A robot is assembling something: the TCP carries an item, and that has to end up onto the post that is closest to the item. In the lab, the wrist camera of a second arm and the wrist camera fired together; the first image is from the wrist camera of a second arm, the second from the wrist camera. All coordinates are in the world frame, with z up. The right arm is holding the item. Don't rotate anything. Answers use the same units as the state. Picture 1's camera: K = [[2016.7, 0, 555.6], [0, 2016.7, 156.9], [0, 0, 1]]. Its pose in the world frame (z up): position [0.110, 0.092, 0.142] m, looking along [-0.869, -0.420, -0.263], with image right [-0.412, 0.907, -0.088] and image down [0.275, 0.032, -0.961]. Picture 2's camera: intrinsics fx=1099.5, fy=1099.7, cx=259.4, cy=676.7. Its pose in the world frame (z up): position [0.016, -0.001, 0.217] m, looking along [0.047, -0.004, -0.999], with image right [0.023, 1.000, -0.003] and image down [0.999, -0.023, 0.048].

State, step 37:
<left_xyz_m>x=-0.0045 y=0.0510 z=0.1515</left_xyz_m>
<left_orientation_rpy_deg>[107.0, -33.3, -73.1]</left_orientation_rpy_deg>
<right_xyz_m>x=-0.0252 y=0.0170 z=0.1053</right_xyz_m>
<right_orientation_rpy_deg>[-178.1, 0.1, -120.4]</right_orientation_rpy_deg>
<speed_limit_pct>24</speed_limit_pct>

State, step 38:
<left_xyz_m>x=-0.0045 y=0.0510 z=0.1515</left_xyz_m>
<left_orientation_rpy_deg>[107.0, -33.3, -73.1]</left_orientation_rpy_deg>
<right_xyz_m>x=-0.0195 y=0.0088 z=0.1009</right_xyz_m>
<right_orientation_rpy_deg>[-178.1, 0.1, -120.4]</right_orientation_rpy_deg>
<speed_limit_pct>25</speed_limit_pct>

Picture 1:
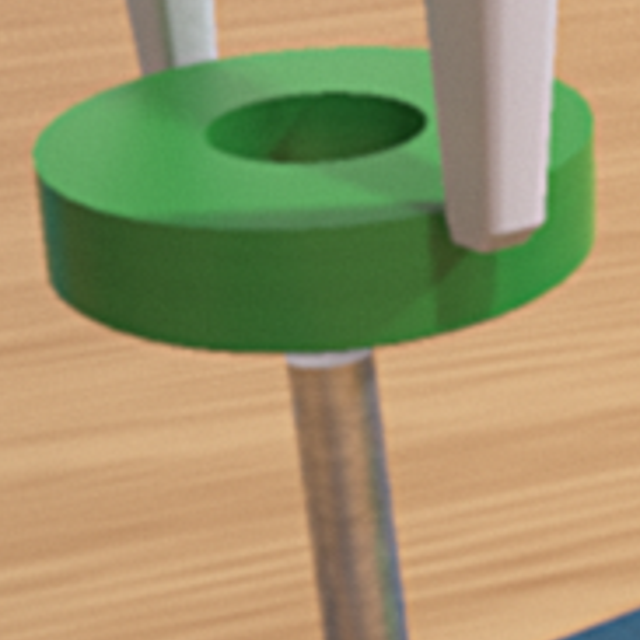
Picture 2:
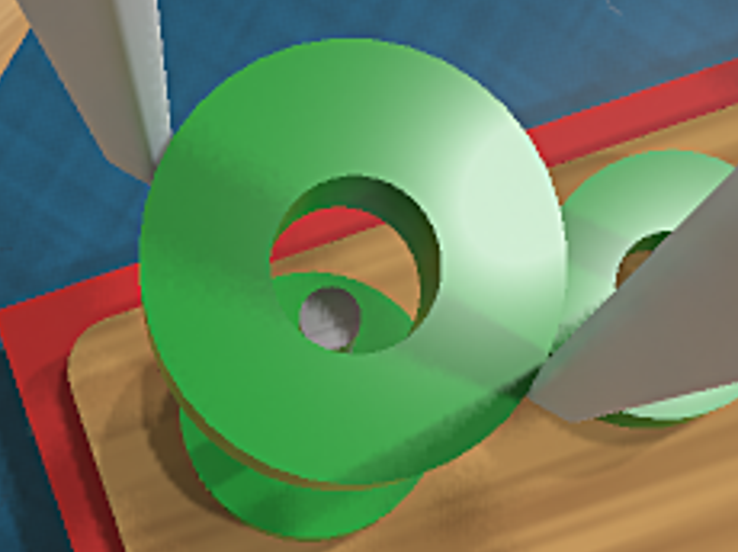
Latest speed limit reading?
25%

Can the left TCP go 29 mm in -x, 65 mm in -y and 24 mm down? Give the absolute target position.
x=-0.0335 y=-0.0140 z=0.1275
